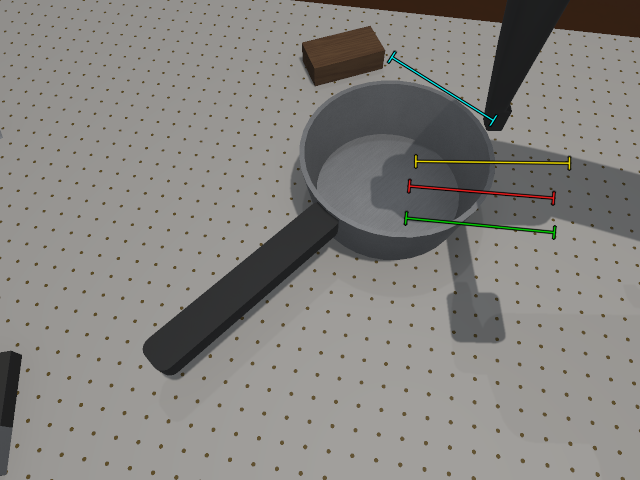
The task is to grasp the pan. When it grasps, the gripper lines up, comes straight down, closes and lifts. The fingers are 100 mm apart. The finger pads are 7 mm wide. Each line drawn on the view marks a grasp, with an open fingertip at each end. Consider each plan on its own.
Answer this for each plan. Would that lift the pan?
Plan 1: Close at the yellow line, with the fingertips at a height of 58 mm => No.
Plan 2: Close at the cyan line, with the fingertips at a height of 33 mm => No.
